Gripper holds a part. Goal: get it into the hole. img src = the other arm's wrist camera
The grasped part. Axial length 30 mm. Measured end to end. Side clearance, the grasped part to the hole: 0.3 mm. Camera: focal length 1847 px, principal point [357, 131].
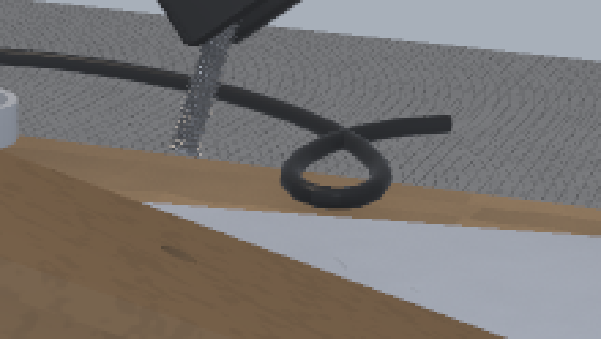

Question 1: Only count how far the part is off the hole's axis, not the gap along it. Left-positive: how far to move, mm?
-5.3 mm
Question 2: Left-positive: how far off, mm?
5.3 mm
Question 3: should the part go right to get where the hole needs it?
yes
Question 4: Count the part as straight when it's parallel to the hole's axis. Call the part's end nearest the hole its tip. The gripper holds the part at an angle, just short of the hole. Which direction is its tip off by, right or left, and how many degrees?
Right, 7 degrees
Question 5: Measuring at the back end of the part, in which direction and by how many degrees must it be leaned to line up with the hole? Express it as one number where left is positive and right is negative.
-7°
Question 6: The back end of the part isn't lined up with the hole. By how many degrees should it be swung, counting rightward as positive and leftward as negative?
+7°
